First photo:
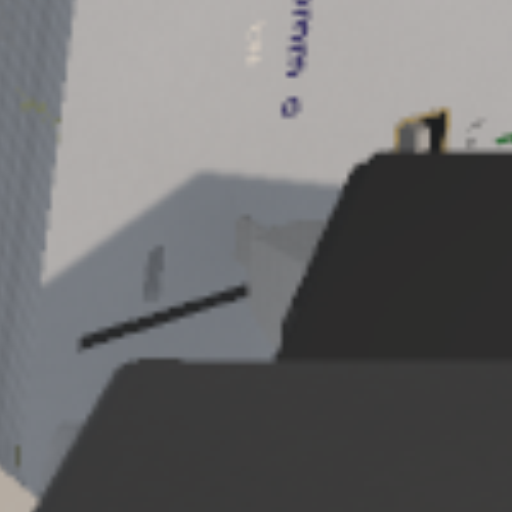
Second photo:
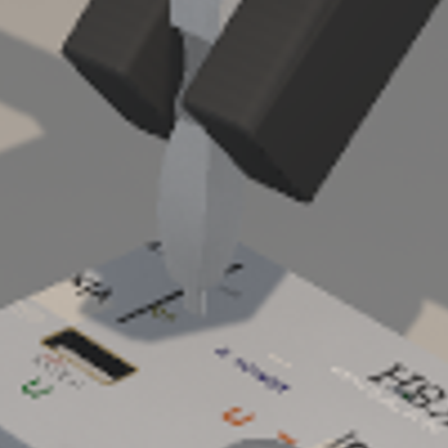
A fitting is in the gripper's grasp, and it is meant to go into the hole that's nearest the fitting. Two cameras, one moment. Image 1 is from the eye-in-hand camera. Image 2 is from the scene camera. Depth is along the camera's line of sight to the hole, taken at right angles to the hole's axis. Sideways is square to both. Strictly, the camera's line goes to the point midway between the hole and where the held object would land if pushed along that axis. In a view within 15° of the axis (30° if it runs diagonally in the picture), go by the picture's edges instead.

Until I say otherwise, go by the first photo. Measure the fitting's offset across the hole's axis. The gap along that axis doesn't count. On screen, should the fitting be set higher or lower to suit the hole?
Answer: lower
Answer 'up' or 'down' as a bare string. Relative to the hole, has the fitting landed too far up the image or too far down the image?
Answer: up
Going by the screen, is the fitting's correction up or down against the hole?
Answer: The correction is down on the screen.
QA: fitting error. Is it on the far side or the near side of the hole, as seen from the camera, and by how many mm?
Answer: Far side, 5 mm
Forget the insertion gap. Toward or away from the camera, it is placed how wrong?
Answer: Too far away from the camera
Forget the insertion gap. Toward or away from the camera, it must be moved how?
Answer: Toward the camera
